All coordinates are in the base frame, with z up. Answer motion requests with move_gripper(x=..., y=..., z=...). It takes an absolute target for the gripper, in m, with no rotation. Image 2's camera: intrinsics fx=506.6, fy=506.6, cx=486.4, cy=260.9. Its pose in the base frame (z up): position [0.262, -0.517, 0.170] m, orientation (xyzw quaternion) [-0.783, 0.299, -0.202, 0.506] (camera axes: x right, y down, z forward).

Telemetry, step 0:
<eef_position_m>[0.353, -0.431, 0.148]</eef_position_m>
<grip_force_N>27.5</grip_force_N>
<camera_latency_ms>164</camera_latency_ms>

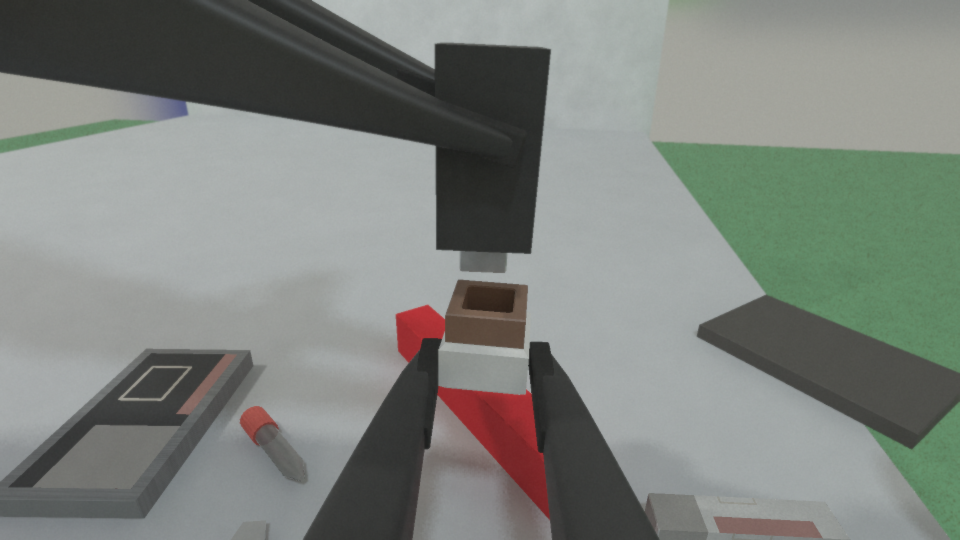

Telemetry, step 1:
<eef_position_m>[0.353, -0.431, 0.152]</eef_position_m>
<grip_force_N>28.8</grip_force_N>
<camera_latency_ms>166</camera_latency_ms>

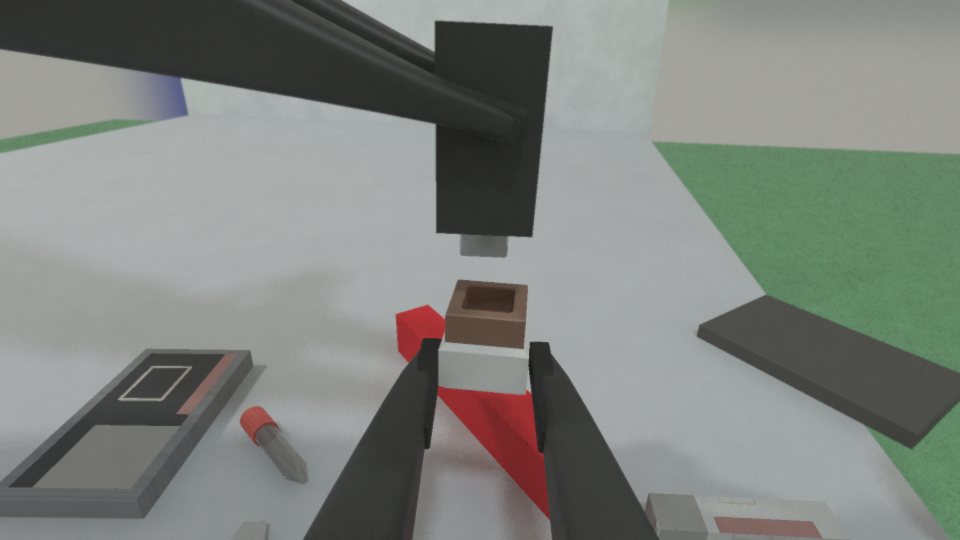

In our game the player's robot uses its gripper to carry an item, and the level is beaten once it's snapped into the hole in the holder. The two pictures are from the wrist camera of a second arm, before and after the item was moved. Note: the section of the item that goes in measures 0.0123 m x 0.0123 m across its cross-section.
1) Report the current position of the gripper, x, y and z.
[0.353, -0.431, 0.152]
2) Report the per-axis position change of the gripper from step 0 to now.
[0.000, 0.000, 0.004]
